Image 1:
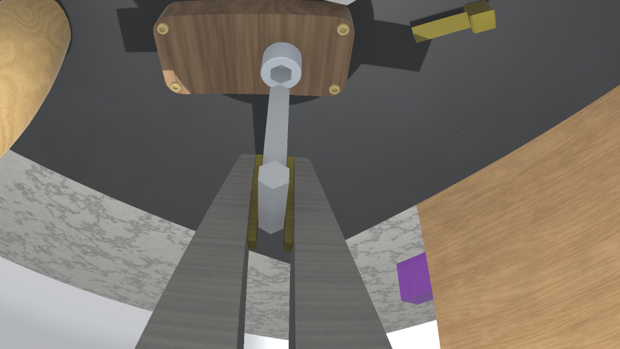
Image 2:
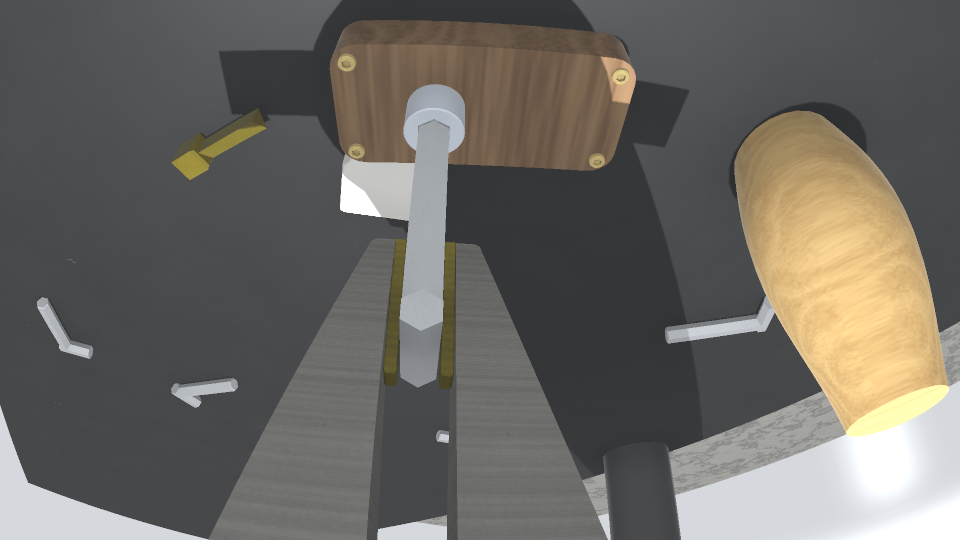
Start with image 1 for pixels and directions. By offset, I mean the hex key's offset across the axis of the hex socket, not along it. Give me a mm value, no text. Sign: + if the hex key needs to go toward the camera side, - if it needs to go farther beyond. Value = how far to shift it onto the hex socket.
5.0
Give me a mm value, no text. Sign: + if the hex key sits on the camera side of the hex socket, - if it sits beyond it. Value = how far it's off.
-5.0
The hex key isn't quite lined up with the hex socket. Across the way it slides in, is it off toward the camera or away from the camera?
away
